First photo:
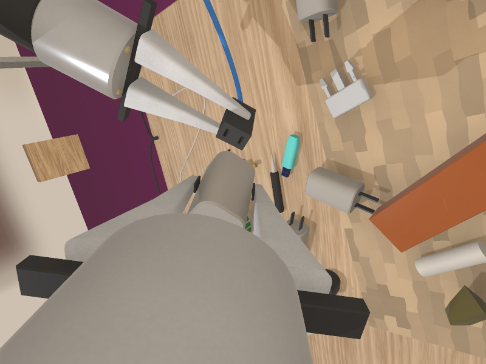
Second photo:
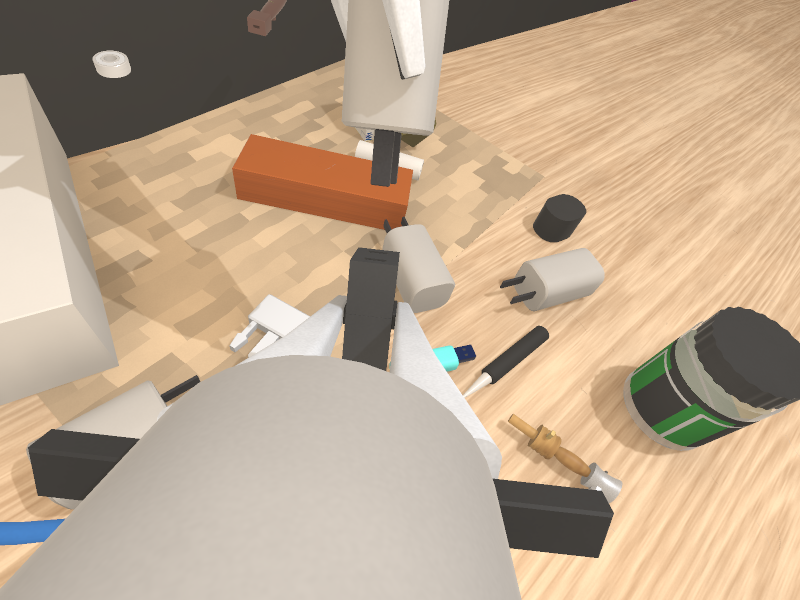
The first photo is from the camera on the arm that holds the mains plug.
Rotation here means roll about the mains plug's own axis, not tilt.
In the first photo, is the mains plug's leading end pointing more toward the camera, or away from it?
Away
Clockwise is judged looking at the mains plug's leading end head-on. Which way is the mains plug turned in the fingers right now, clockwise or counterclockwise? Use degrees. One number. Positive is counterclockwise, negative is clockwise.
29
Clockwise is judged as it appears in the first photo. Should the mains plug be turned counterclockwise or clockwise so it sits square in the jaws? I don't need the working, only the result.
Counterclockwise
